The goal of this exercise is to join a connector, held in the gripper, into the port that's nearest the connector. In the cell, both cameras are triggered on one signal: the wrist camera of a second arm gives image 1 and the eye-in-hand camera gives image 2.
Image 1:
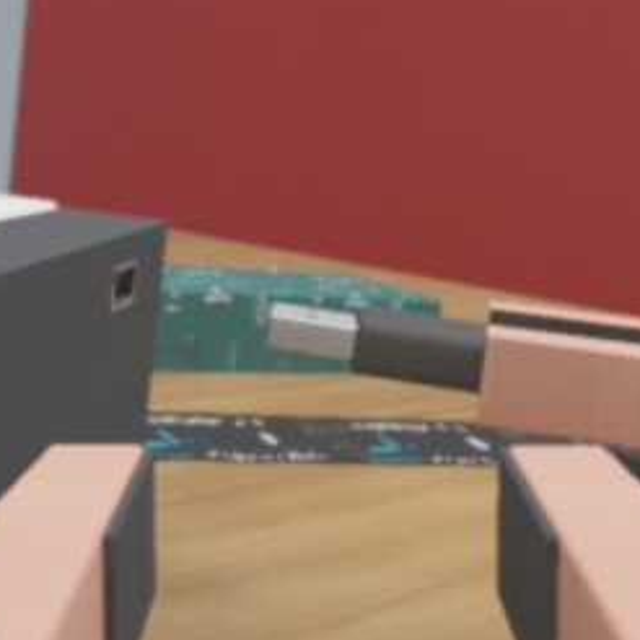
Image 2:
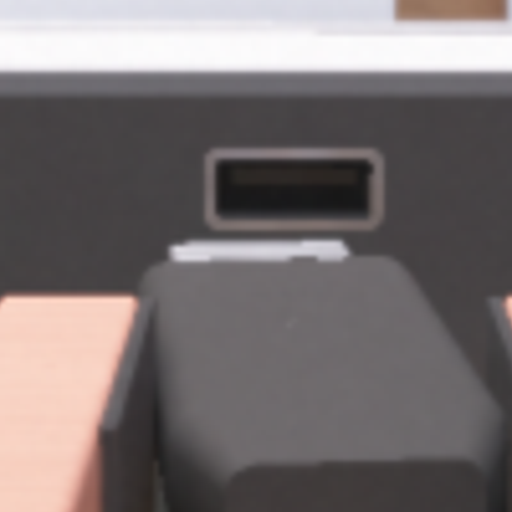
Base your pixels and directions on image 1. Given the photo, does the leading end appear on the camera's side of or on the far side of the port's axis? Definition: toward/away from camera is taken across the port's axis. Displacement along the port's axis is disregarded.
Camera's side

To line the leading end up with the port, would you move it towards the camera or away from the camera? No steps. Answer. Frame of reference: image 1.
Away

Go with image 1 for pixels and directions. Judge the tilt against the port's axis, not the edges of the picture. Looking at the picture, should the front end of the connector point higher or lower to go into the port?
lower

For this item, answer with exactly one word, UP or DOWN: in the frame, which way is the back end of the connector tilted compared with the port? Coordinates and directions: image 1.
DOWN

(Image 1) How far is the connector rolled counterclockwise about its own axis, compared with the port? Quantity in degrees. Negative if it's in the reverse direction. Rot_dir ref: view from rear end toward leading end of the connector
0

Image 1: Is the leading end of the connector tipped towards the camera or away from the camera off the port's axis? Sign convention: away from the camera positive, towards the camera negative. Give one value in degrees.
-7

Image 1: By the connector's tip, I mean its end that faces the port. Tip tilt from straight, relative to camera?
7° toward the camera.
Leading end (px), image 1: [269, 324]
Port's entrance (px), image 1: [124, 285]
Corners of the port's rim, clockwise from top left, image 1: [115, 272], [135, 264], [132, 297], [112, 306]
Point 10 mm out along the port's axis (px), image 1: [192, 294]
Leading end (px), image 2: [257, 273]
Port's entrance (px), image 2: [293, 188]
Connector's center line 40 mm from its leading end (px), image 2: [329, 452]
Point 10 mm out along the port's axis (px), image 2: [293, 210]
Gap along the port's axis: 21.7 mm
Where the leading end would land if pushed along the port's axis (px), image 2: [261, 219]
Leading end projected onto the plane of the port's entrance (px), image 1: [118, 304]
